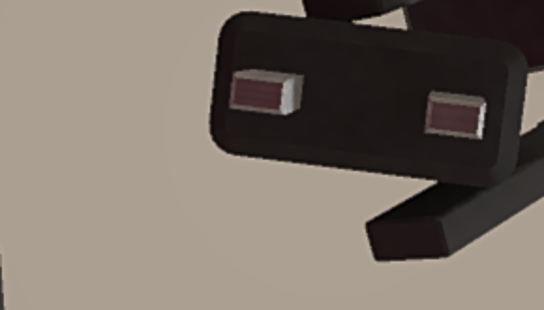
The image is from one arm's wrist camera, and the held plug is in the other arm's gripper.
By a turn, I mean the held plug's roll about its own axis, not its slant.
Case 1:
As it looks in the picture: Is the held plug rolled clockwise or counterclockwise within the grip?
Clockwise
